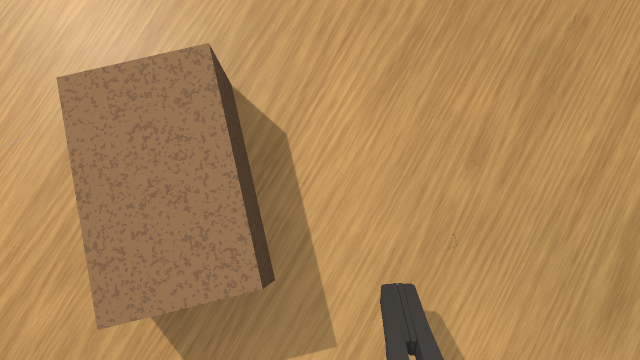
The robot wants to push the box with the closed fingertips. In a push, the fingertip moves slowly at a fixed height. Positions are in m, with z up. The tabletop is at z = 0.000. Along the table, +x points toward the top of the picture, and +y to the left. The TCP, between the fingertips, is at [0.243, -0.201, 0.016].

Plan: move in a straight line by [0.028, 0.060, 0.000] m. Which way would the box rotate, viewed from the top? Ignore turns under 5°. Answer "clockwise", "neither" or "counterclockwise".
clockwise
